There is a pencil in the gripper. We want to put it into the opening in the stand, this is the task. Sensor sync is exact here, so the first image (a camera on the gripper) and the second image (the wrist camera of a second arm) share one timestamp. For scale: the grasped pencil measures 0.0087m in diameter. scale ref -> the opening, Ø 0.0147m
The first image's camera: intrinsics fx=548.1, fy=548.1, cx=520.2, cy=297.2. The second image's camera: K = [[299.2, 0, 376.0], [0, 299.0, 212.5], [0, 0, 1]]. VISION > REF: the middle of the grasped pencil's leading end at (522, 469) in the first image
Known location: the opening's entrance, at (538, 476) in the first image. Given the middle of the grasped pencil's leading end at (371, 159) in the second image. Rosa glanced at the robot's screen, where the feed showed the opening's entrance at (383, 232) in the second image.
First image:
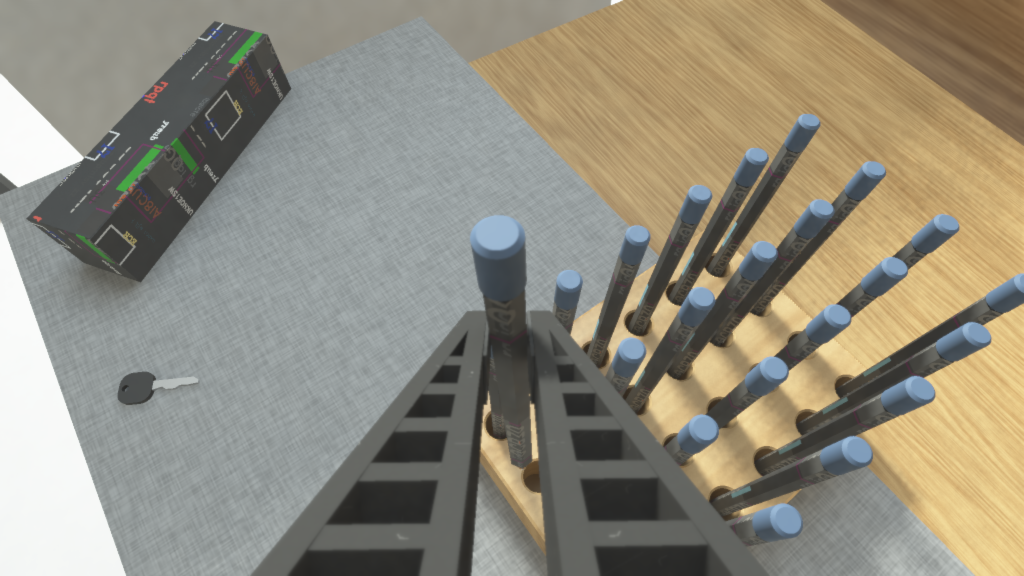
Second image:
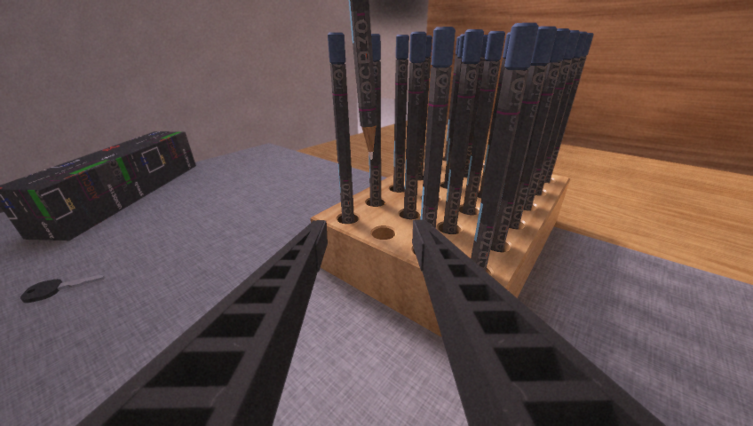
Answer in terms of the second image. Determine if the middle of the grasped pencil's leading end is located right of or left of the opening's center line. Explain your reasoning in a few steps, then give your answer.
Lower end at (371, 159), opening at (383, 232)
Gap along the axis ≈ 51.5 mm
Pushed straight in, it lands at (373, 240)
Its miss has a component of 10.6 px left
Scale that way ≈ 1.6 px/mm
Offset = 10.6 / 1.6 = 6.6 mm
=> Left
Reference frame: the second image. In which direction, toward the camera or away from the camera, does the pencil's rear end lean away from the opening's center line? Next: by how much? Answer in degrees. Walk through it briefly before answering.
If it were straight, the pencil would be seen about 71° from end-on
It's seen about 74° from end-on
Its rear end leans 74 - 71 = 3° away from the camera, so its lower end points toward the camera
=> Away, 3°
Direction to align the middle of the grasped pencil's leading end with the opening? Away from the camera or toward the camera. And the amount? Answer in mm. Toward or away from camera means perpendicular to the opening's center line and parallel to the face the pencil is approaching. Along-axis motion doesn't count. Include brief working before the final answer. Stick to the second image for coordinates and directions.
Lower end at (371, 159), opening at (383, 232)
Gap along the axis ≈ 51.5 mm
Pushed straight in, it lands at (373, 240)
Its miss has a component of 7.6 px toward the camera
Scale that way ≈ 0.89 px/mm
Offset = 7.6 / 0.89 = 8.5 mm
=> Away, 8.5 mm
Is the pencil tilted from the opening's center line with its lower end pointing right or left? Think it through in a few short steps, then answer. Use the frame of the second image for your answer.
Lower end at (371, 159)
50 mm back along its center line: (362, 52)
If it were straight, that would be at (369, 52)
The difference has a component of 6.4 px left
At about 2.22 px/mm, that's 6.4 / 2.22 = 2.9 mm
Its rear end leans asin(2.9 / 50) = 3° that way, so its lower end points right
=> Right
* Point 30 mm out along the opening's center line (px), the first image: (541, 463)
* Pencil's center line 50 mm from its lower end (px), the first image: (517, 427)
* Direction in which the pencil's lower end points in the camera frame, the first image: [0.03, 0.52, 0.85]
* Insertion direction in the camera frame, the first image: [-0.02, 0.47, 0.88]
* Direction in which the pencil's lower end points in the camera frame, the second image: [0.07, 0.89, 0.45]
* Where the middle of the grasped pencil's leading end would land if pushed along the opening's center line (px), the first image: (520, 490)
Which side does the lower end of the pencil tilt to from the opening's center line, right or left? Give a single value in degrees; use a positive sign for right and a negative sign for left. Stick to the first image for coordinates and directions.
+3
